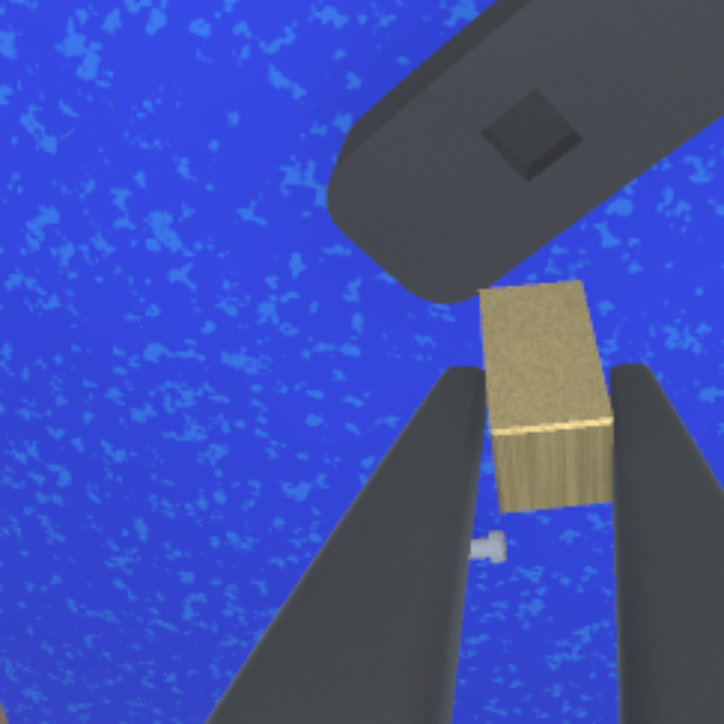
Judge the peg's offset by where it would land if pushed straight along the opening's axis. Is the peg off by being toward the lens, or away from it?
Toward the lens, 1.2 mm.

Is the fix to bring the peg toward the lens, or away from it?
Away from the lens, 1.2 mm.

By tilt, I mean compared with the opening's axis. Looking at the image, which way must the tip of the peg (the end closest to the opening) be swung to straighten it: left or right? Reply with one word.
right

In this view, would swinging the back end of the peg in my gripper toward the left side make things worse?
No
